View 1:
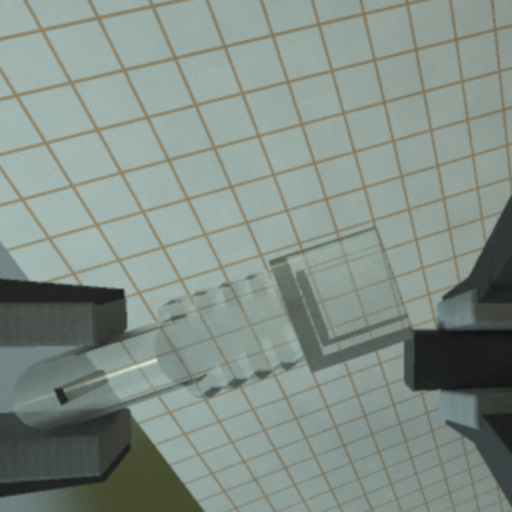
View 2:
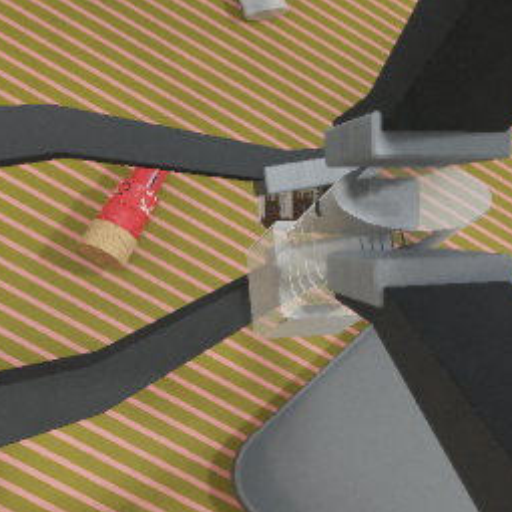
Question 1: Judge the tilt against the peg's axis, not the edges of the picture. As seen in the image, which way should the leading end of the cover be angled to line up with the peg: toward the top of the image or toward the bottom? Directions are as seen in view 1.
bottom
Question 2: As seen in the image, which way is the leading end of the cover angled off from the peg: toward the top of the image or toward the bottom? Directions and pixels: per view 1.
top
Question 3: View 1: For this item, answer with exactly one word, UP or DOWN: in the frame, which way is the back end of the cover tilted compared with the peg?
DOWN
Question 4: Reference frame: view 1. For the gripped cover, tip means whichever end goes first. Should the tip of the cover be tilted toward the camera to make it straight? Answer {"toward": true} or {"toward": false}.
{"toward": false}
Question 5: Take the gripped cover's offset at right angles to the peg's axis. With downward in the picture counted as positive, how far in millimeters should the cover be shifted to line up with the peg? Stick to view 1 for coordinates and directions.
+17 mm
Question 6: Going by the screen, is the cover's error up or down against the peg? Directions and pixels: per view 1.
The error is up on the screen.
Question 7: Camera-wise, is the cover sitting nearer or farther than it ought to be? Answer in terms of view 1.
nearer
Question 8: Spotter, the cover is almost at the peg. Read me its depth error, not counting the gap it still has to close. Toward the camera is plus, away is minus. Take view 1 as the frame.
+29 mm
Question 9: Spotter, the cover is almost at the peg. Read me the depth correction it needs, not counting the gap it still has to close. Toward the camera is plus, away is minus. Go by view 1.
-29 mm
